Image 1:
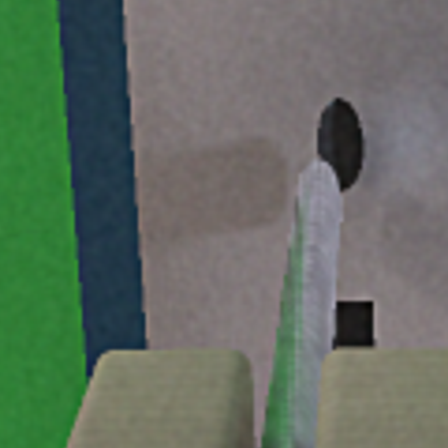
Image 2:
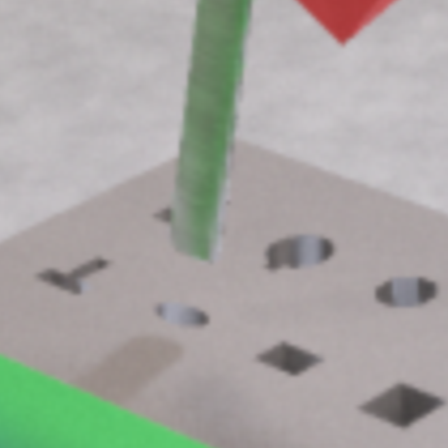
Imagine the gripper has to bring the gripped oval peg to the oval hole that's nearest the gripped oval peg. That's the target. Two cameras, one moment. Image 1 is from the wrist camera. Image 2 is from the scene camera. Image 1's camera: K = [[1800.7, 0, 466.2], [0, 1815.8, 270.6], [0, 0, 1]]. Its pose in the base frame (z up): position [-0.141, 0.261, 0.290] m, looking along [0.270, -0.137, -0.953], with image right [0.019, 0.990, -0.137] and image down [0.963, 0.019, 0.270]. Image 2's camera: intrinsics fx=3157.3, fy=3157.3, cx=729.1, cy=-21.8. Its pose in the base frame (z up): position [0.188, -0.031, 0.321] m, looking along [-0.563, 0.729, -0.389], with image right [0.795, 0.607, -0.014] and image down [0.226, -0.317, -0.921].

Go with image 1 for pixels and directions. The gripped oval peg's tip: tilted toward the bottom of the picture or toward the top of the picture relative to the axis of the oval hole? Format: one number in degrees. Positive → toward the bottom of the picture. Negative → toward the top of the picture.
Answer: -5
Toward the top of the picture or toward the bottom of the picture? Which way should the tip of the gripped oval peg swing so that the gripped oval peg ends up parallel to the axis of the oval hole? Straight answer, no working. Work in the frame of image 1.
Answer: Down
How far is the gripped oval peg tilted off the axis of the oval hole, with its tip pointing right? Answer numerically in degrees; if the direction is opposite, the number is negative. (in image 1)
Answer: -10
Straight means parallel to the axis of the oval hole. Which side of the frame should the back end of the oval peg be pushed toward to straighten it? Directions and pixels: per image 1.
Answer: Left
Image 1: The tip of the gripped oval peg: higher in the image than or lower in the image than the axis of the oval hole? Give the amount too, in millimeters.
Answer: 3.5 mm lower
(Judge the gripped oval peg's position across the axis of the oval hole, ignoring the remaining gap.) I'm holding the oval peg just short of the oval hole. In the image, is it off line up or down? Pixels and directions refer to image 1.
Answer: down
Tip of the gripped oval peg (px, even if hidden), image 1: (318, 203)
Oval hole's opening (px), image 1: (340, 145)
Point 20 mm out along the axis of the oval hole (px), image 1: (295, 190)
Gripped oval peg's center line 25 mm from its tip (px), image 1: (308, 299)
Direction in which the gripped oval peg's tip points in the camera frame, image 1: [-0.04, -0.35, 0.93]
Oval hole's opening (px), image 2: (182, 314)
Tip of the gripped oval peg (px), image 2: (193, 252)
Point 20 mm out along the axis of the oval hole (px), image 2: (169, 183)
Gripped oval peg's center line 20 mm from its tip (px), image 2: (210, 114)
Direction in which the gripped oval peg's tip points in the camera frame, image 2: [-0.17, 0.94, 0.30]
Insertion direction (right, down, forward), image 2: [0.01, 0.92, 0.39]
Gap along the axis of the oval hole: 10.7 mm
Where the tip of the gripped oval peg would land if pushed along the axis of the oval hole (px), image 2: (199, 322)
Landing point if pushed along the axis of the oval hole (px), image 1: (341, 178)
